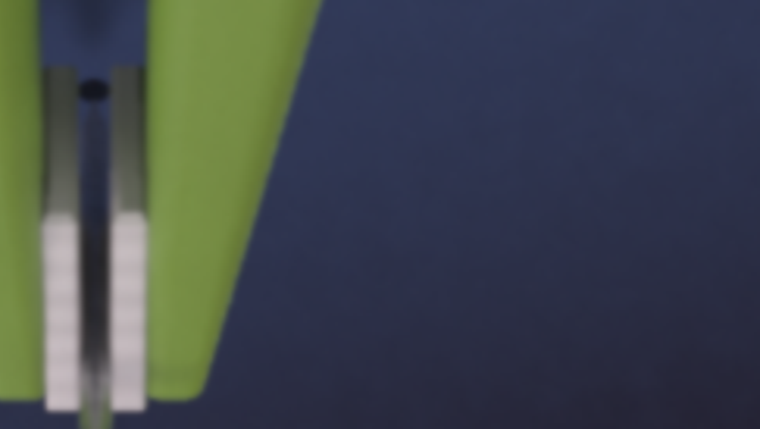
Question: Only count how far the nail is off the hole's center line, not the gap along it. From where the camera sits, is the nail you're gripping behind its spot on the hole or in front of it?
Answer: In front
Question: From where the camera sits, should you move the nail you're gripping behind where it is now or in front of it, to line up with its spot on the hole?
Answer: Behind
